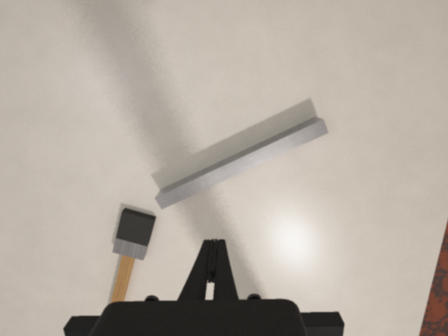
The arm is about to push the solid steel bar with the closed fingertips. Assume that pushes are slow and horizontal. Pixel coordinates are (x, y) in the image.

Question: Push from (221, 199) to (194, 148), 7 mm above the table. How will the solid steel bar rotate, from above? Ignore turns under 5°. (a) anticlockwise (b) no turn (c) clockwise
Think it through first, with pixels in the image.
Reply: In the image, it goes mostly up.
The center of mass is at (238, 163).
The push's line passes left of the center of mass.
Pushing up, left of the center of mass, turns it clockwise.
Answer: c
